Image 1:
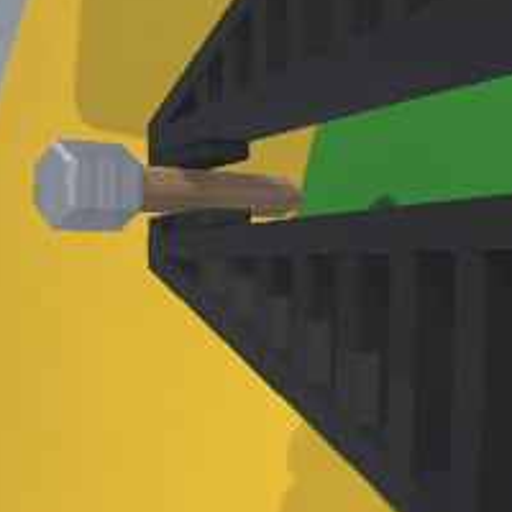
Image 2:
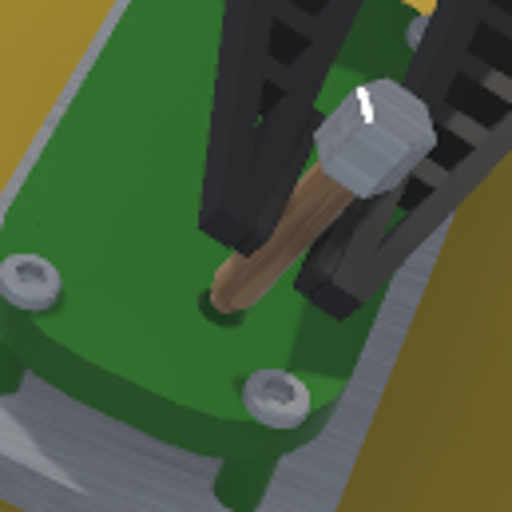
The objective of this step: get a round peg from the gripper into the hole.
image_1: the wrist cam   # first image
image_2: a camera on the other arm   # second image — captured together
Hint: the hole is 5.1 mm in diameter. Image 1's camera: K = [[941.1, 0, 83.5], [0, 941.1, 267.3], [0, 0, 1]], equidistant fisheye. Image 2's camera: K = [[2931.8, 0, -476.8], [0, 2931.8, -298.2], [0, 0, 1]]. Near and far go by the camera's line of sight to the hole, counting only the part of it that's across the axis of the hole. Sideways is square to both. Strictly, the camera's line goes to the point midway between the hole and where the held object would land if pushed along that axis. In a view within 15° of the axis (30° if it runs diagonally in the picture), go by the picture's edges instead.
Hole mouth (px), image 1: x=380, y=218
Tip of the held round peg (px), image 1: x=296, y=198
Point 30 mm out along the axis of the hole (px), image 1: x=160, y=119
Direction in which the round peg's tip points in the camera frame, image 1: [0.86, 0.00, 0.51]
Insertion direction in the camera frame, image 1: [0.84, 0.27, 0.47]
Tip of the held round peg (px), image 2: x=221, y=302
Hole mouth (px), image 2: x=223, y=307
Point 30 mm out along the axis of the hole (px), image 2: x=308, y=90
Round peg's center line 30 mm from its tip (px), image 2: x=395, y=116
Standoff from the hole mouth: 6.8 mm
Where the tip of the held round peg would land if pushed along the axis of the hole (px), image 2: x=203, y=350
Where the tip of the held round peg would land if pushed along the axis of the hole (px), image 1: x=338, y=216
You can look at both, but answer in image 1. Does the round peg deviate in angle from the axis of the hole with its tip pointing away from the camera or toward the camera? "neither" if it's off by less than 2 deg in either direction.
Away
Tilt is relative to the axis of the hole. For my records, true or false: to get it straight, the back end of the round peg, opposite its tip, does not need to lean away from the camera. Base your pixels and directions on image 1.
False
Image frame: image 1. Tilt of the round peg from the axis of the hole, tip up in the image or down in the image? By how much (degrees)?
Up, 14 deg
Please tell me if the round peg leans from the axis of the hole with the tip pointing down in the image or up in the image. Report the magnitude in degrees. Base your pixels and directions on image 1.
Up, 14 deg
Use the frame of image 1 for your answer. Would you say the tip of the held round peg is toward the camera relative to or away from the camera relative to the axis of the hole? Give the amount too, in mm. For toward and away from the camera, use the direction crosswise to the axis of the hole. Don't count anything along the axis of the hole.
Away, 6.4 mm
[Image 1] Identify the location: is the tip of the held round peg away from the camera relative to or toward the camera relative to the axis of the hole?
Away
